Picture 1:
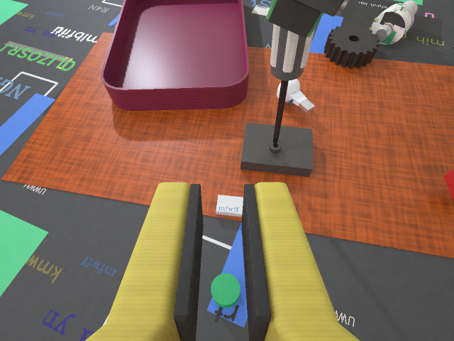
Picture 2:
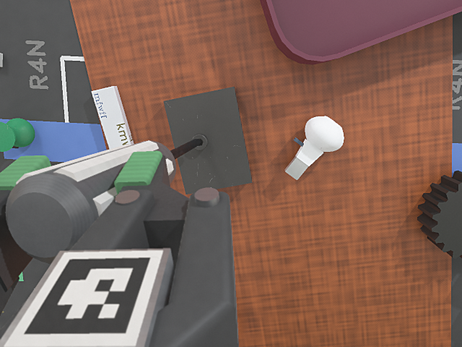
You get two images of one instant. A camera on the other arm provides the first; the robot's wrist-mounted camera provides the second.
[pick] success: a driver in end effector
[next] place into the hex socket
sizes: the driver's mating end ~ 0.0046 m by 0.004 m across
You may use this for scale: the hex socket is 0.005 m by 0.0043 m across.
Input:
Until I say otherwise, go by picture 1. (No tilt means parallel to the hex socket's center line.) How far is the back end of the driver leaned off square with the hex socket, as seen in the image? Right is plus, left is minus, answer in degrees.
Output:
-3°

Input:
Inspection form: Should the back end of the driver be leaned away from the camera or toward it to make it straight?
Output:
The back end should be leaned 4° away from the camera.

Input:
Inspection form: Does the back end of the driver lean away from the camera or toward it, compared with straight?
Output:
The back end leans 4° toward the camera.

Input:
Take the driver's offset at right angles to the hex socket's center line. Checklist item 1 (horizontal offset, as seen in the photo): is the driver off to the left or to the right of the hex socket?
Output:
Left
